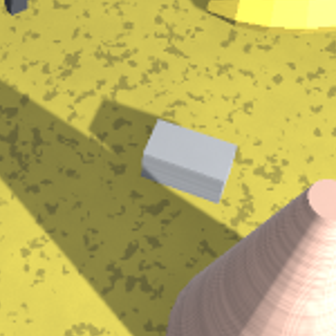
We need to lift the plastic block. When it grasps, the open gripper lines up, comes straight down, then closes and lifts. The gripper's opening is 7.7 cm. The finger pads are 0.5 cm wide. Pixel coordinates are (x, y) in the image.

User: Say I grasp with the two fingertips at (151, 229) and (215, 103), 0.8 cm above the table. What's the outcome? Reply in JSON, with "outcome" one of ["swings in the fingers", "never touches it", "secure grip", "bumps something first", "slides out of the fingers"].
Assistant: {"outcome": "secure grip"}
